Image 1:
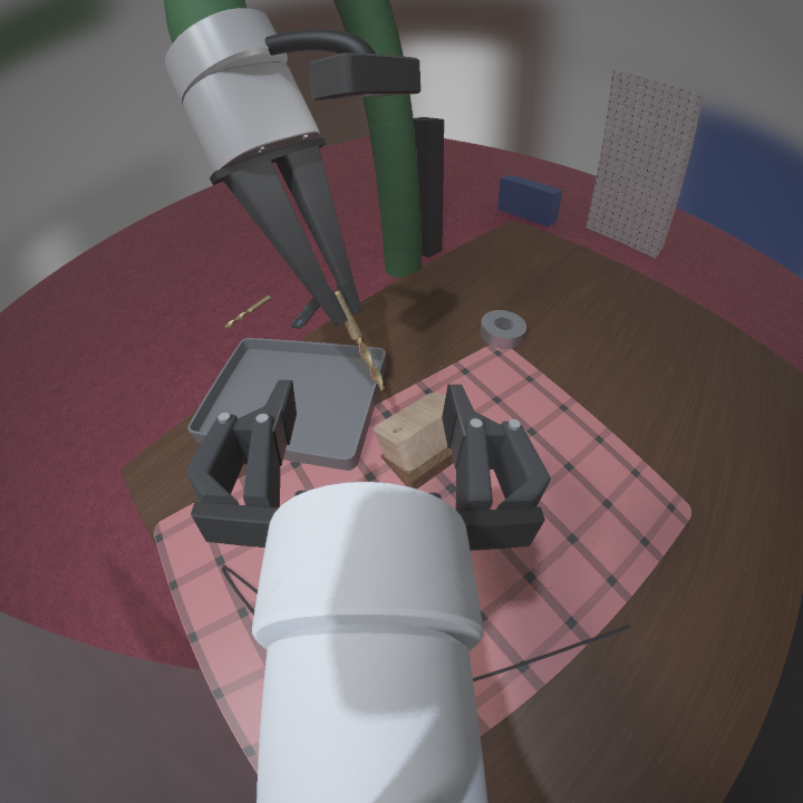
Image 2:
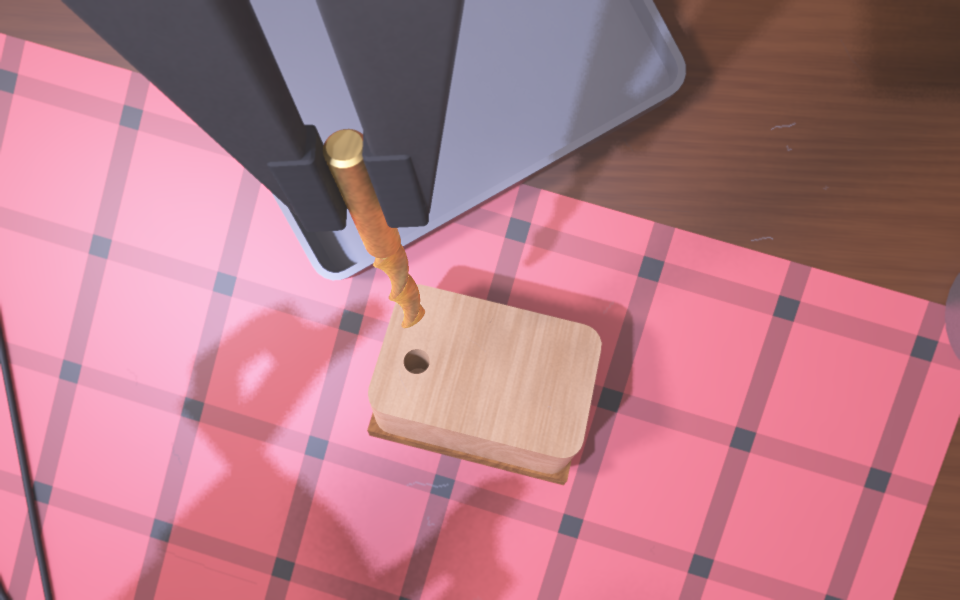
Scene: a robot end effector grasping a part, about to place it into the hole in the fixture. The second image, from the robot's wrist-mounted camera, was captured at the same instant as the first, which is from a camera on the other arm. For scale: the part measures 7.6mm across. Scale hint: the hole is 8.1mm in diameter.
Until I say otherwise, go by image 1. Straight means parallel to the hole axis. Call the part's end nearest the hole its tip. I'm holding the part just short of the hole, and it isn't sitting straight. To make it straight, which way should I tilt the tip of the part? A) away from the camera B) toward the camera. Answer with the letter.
B

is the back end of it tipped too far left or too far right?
left

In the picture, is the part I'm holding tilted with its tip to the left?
No

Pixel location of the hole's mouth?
(397,430)

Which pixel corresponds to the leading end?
(382,388)

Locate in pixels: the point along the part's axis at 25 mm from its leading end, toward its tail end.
(368,360)

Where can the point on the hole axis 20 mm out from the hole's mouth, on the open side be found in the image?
(389,408)

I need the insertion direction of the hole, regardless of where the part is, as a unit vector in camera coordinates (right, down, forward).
[0.32, 0.85, 0.41]

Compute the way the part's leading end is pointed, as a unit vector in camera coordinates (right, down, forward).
[0.38, 0.79, 0.48]

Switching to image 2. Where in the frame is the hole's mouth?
(416,361)

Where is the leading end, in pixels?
(413,318)

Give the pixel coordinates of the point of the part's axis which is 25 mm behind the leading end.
(397,279)

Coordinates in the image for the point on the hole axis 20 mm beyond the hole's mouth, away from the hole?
(414,339)

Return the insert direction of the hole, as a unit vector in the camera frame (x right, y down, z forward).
[-0.05, 0.39, 0.92]

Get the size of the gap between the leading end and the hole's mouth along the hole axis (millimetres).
37.9

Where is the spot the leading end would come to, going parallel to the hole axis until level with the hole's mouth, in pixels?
(417,362)

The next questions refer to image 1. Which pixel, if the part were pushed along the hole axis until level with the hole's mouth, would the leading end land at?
(398,429)

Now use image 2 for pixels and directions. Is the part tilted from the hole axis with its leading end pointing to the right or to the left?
Right

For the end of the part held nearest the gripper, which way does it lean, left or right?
left
